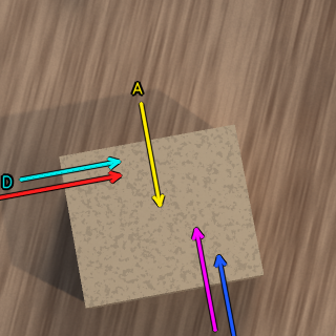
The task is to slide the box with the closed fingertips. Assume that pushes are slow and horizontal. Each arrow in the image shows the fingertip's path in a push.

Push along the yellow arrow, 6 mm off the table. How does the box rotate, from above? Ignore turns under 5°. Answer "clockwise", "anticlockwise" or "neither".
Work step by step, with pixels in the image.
The push goes from (141, 103) to (159, 204).
In the image, it goes mostly down.
The center of mass is at (162, 219).
The push's line passes through the center of mass.
Pushing down, through the center of mass, slides it with almost no turn.
Answer: neither
